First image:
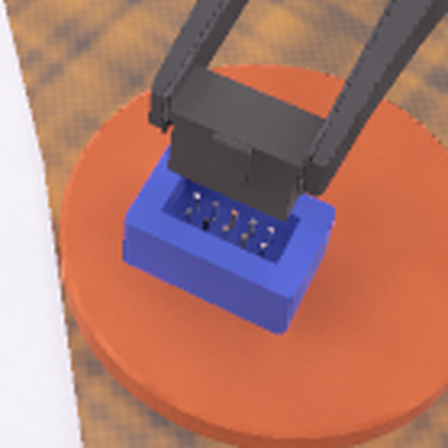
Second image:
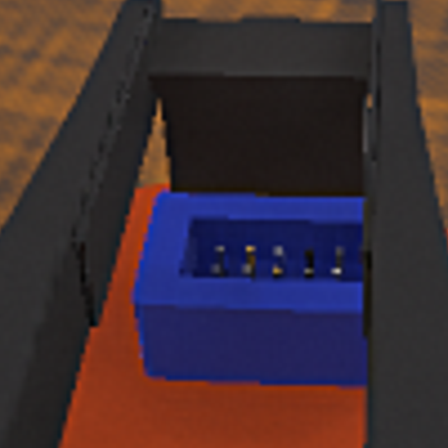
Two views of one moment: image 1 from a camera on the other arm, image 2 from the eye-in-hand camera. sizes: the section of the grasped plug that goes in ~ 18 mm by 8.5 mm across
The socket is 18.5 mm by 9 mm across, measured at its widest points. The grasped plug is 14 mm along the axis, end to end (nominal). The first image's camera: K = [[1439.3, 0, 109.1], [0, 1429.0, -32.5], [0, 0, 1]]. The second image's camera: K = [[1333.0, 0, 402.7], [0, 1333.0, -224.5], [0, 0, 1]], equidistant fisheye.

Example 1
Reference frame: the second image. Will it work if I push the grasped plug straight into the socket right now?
Yes. It's lined up and straight, so push it straight in.
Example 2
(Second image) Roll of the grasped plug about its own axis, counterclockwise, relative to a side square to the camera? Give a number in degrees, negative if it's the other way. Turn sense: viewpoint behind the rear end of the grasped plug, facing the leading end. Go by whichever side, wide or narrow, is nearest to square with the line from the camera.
-7
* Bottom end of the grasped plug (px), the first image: (237, 174)
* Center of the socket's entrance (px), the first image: (230, 214)
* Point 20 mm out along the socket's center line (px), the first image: (245, 134)
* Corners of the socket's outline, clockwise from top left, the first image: (187, 166), (301, 217), (276, 264), (160, 211)
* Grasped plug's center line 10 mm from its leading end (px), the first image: (245, 133)
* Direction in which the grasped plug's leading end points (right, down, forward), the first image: [-0.03, 0.68, 0.74]
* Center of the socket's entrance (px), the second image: (277, 249)
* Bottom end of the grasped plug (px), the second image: (271, 169)
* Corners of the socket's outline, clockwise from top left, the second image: (191, 217), (371, 221), (369, 281), (178, 276)
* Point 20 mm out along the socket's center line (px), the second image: (266, 86)
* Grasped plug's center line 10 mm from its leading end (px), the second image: (266, 84)
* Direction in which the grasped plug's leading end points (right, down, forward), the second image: [0.00, 0.93, 0.37]
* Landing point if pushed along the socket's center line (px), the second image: (277, 249)
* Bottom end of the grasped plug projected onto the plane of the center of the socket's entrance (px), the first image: (230, 214)
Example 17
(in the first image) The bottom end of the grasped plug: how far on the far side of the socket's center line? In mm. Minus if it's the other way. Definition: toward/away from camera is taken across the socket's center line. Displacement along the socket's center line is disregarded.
0
